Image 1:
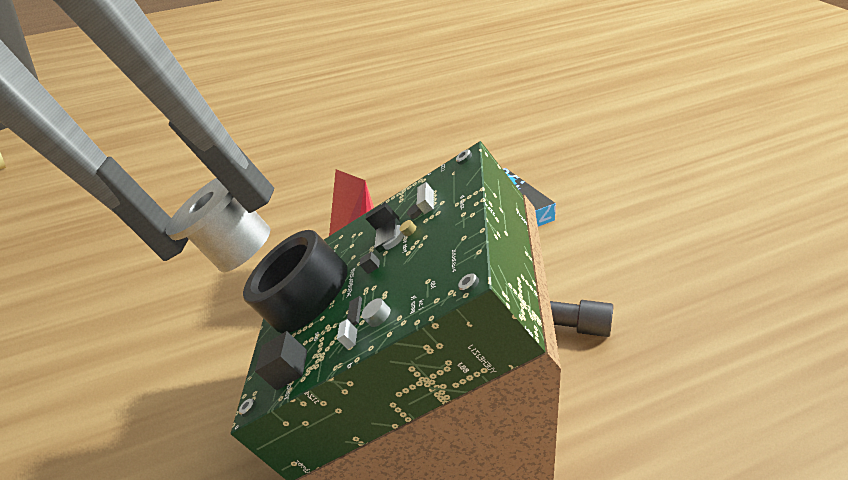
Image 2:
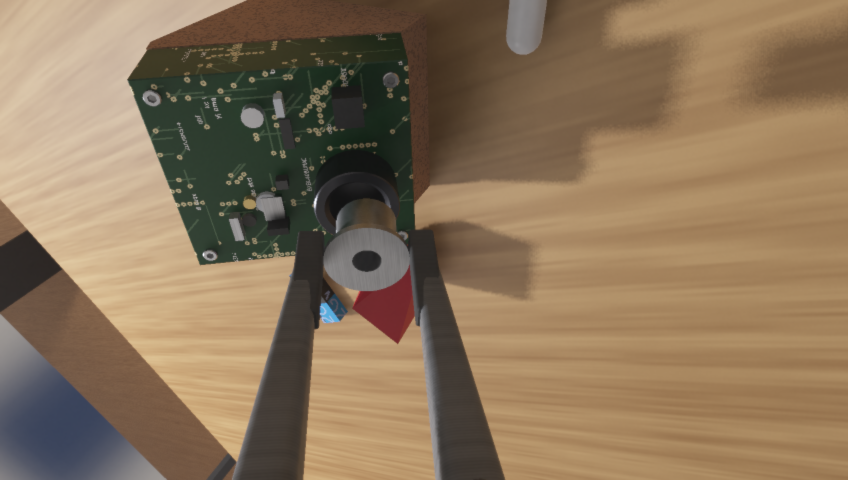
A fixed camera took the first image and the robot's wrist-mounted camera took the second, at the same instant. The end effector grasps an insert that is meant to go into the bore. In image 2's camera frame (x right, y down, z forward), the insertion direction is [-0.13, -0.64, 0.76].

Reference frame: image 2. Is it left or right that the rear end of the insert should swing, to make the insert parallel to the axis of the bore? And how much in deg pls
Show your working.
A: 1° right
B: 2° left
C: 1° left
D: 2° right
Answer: Leading end at (366, 222)
10 mm back along its center line: (366, 243)
If it were straight, that would be at (368, 243)
The difference has a component of 1.4 px left
At about 3.42 px/mm, that's 1.4 / 3.42 = 0.4 mm
Its rear end leans asin(0.4 / 10) = 2° that way, so its leading end points right
Answer: D
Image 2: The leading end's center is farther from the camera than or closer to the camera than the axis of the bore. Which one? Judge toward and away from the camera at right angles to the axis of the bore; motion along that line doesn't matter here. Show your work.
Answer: Image 2: leading end at (366, 222), bore at (357, 208)
Image 1: leading end at (244, 248), bore at (279, 264)
Let g be the gap along the axis, d the offset away from image 2's camera, and s the offset to the right in image 2
s ≈ 2.5 mm
In image 2 it looks 4.3 mm out along the axis: 0.59 g + 0.81 d - 0.01 s = 4.3
In image 1 it looks 9.8 mm out along the axis: 0.94 g + 0.29 d + 0.2 s = 9.8
Solving: g = 10.6 mm, d = -2.4 mm
Answer: closer
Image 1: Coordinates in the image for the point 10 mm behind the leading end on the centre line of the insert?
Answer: (220, 222)
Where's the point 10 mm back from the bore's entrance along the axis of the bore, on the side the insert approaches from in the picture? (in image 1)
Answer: (254, 240)
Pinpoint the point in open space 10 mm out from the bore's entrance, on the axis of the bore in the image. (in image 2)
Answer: (358, 227)
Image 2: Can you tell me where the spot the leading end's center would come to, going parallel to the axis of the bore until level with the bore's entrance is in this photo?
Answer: (364, 201)
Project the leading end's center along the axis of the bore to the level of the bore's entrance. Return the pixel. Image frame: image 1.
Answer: (270, 274)
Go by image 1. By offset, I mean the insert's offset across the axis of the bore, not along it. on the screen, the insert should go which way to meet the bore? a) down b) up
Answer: b
